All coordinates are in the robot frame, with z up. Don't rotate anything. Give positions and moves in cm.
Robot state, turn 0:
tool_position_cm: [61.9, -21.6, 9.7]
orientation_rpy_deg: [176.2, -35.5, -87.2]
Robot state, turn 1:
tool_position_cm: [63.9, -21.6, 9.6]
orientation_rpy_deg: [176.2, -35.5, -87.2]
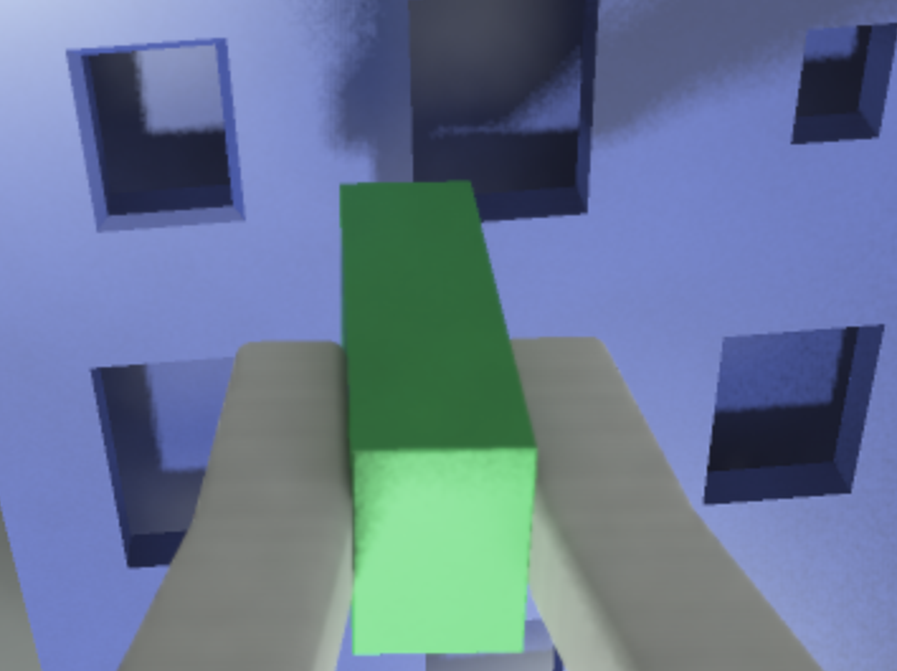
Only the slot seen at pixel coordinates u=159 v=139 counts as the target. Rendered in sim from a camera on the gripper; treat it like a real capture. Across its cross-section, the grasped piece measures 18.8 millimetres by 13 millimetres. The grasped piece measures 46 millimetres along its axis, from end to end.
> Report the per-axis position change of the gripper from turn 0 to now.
[2.0, 0.0, -0.1]

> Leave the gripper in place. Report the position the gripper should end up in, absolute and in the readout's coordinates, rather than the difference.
[63.9, -21.6, 9.6]
